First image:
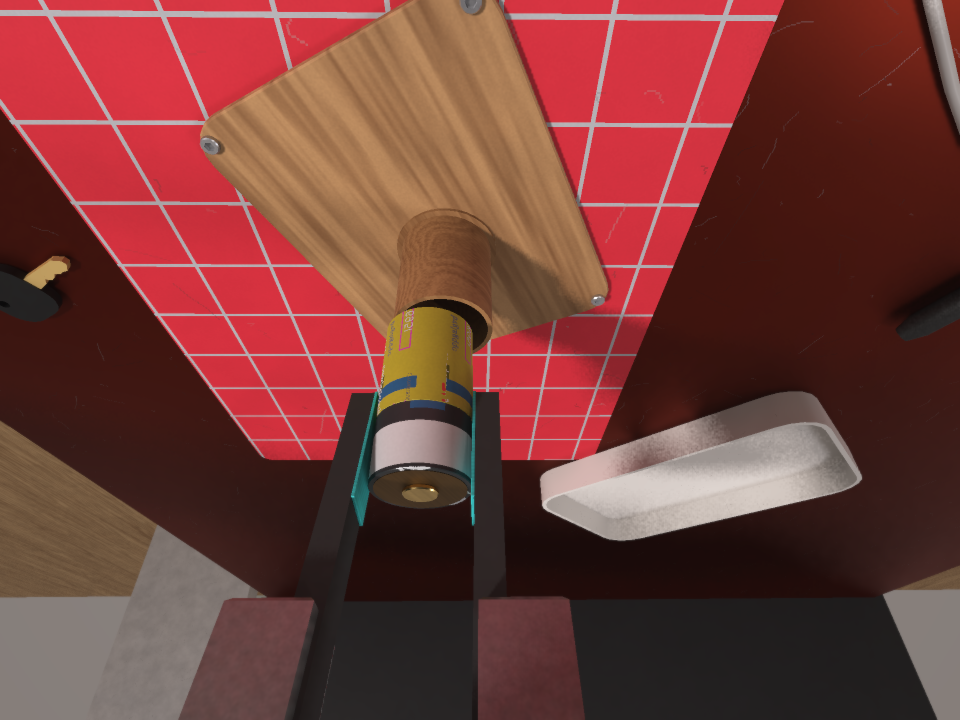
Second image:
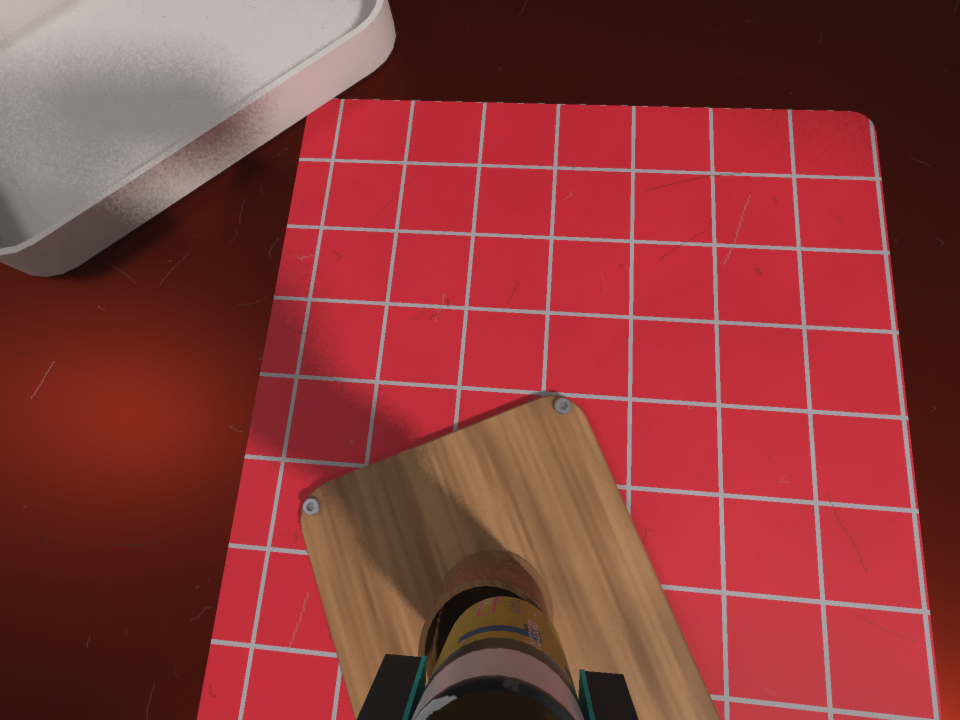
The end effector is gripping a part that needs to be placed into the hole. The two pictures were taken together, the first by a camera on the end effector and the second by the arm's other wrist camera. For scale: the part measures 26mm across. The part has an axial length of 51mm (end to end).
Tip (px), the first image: (430, 334)
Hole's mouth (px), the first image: (442, 329)
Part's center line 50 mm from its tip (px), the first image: (420, 490)
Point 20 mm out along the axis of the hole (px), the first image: (440, 383)
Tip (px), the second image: (504, 661)
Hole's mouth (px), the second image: (487, 653)
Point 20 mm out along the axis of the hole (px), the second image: (481, 688)
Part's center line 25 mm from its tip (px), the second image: (500, 710)
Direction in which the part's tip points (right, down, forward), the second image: [0.07, 0.23, 0.97]
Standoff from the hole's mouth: 2.3 mm
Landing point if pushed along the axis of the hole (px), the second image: (504, 657)
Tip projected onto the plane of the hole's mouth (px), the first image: (430, 329)
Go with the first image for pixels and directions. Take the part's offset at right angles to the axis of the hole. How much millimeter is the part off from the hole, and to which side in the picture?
3.8 mm to the left
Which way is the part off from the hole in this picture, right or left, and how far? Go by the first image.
Left, 3.8 mm
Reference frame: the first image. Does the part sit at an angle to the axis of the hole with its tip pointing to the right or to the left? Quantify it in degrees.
0°
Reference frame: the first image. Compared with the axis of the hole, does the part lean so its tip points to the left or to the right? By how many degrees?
0°
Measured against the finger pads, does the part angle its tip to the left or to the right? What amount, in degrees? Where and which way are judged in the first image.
Left, 1°
